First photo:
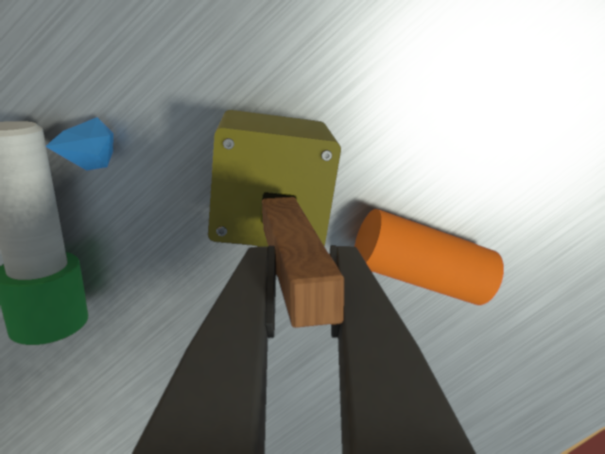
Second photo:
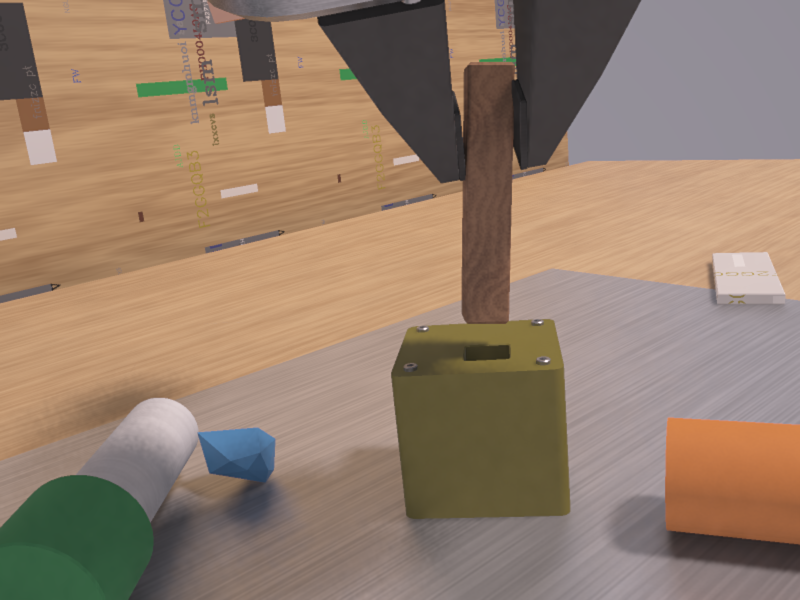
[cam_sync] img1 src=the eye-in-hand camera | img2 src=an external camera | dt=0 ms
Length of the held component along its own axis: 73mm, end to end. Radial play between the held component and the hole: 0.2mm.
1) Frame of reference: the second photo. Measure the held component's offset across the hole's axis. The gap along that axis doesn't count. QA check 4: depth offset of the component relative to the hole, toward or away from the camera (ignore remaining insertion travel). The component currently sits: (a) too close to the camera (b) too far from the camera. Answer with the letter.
b

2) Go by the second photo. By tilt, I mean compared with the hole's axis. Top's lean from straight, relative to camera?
4° away from the camera.

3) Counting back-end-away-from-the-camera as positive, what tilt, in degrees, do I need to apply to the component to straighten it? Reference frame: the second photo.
-4 degrees

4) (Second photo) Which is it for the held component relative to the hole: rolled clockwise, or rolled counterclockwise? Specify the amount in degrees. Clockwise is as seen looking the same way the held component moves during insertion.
counterclockwise, 8°
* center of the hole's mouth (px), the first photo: (278, 209)
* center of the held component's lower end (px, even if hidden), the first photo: (279, 213)
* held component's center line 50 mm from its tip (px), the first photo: (301, 265)
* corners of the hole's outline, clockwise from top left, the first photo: (263, 192), (296, 195), (292, 226), (259, 223)
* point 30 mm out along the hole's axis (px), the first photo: (280, 240)
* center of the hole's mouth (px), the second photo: (486, 352)
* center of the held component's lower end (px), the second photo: (484, 319)
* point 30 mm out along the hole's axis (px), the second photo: (479, 253)
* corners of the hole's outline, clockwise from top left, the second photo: (465, 345), (509, 343), (509, 358), (463, 360)
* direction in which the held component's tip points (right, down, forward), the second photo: [0.01, 0.98, 0.20]
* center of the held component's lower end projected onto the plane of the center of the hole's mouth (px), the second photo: (486, 350)
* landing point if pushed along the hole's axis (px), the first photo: (278, 205)
